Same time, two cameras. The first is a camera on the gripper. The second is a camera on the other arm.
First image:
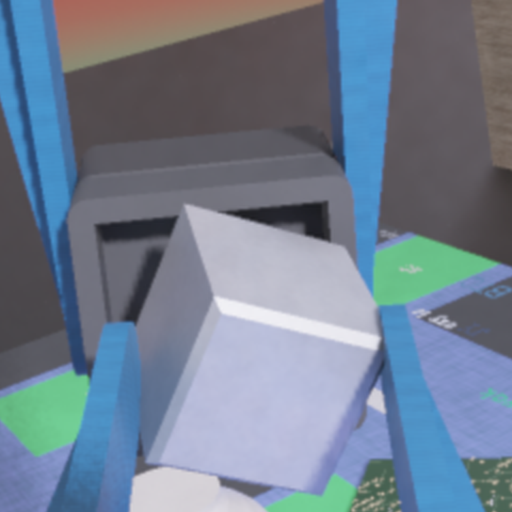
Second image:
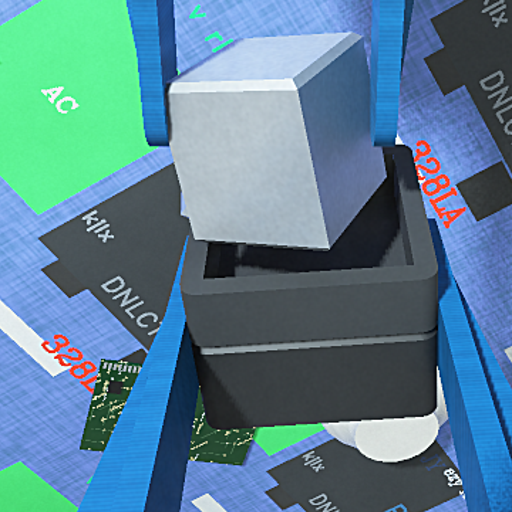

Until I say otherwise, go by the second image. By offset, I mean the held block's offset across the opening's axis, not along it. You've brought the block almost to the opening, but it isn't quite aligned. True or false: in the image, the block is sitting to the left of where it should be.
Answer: True
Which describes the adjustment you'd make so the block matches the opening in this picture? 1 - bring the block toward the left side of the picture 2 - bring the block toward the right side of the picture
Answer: 2
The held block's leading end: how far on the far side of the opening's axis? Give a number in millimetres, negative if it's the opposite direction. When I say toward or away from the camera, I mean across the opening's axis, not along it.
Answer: -4
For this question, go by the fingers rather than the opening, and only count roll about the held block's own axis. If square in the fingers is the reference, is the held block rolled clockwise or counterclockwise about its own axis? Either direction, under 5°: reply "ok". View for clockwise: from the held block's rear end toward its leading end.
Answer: Clockwise
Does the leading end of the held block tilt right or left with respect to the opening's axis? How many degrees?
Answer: Right, 6°
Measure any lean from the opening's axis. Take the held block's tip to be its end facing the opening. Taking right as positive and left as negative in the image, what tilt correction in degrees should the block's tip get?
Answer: -6°
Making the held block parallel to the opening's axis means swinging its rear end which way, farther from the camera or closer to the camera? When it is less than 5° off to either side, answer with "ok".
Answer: Closer
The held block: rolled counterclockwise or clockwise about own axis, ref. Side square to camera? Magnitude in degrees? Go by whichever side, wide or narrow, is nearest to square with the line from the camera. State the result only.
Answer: Clockwise, 32°
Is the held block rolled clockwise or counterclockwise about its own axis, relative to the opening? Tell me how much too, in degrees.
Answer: Clockwise, 25°
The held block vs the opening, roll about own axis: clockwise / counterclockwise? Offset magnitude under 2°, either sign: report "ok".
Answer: Clockwise
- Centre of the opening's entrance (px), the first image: [222, 320]
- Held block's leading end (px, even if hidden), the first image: [233, 295]
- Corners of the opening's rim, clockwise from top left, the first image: [94, 224], [328, 200], [342, 411], [120, 436]
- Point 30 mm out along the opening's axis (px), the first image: [238, 455]
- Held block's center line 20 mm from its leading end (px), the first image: [271, 403]
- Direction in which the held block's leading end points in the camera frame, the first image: [-0.21, -0.42, 0.88]
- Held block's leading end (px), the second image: [295, 213]
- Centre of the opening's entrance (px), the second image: [307, 210]
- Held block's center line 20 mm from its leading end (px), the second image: [262, 61]
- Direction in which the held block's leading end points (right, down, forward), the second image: [0.18, 0.92, 0.35]
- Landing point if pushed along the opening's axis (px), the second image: [296, 227]
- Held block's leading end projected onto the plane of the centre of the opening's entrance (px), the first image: [232, 287]
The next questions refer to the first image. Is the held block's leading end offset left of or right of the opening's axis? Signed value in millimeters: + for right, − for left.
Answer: +2
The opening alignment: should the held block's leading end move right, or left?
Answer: Left
